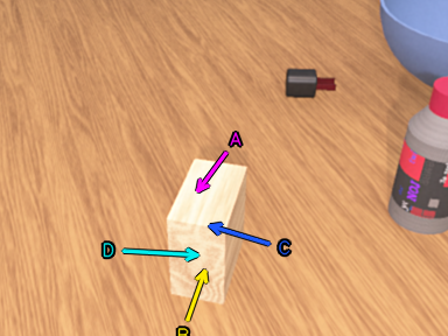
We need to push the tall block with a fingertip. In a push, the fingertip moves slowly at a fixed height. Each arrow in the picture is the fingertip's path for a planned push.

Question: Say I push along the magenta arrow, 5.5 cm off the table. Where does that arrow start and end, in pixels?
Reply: From [226, 153] to [198, 190]

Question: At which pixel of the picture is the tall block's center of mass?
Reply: [209, 230]

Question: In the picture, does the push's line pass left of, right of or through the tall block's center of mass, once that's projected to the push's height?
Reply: Left of it

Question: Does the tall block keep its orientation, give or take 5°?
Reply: No.
